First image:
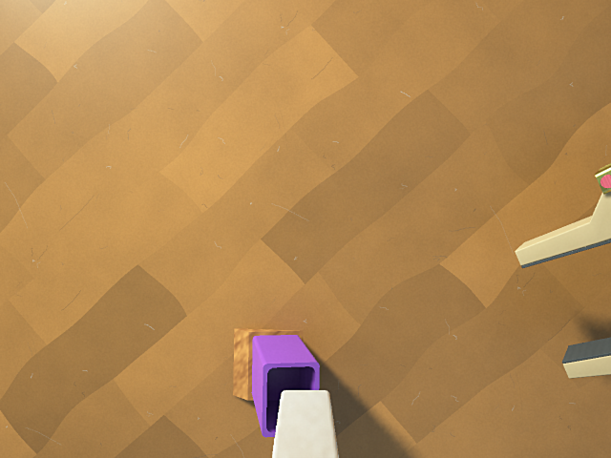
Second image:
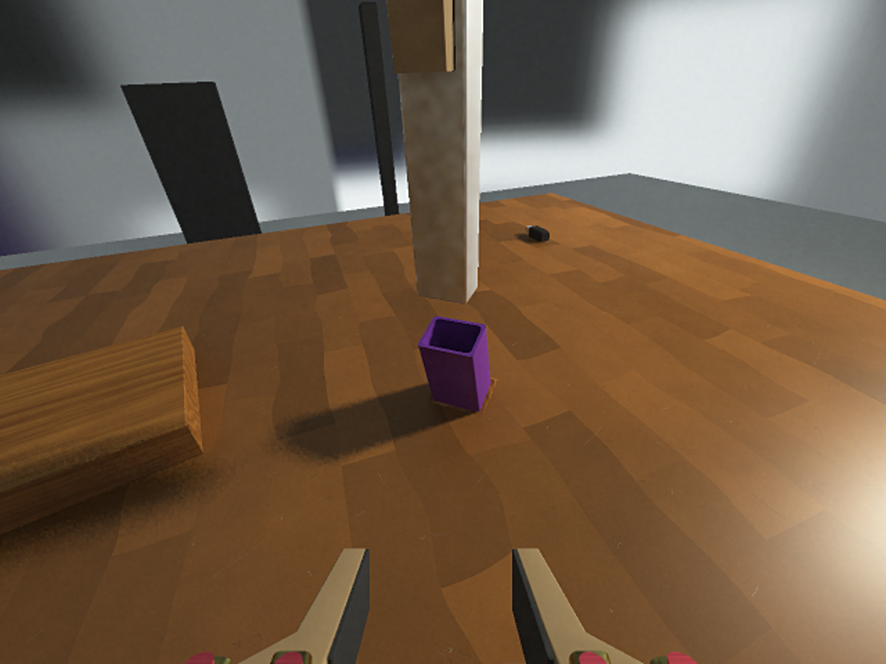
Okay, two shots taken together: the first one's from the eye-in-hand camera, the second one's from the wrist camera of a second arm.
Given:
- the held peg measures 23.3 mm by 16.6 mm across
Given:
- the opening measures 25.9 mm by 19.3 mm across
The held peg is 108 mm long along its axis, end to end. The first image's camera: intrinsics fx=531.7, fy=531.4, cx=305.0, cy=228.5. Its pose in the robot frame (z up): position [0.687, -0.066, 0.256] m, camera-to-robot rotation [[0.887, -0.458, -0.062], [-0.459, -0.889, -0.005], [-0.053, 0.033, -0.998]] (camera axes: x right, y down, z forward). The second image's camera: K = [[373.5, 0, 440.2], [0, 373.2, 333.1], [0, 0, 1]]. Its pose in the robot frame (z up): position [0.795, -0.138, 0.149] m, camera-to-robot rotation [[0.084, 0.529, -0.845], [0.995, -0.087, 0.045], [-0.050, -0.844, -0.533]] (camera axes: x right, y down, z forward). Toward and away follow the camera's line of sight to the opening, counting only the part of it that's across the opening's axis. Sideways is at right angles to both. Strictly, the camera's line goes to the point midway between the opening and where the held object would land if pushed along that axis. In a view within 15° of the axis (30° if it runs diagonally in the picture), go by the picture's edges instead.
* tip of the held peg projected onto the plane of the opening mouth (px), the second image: (455, 336)
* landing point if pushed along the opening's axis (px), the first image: (292, 395)
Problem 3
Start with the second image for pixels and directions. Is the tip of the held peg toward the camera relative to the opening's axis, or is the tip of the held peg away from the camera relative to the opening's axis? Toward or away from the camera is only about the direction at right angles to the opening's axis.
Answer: toward
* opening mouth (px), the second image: (452, 335)
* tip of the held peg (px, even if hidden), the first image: (305, 423)
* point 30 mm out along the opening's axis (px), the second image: (443, 288)
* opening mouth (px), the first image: (290, 399)
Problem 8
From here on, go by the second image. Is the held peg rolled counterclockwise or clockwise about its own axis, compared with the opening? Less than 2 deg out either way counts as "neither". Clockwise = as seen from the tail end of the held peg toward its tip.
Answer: neither
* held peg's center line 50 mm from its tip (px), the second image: (443, 173)
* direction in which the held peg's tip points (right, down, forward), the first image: [0.00, 0.00, 1.00]
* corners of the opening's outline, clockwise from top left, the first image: (267, 367), (315, 366), (314, 430), (266, 433)
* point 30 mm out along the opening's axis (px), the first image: (304, 430)
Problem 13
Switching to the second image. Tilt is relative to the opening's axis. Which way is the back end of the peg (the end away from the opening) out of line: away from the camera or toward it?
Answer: Away from the camera
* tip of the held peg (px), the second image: (447, 292)
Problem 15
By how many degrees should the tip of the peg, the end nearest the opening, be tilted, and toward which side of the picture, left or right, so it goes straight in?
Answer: 7° to the right
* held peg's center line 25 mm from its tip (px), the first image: (305, 454)
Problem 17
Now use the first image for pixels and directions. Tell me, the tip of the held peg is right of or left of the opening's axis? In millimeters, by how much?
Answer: right, 1 mm
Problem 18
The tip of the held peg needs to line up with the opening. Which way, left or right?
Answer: left
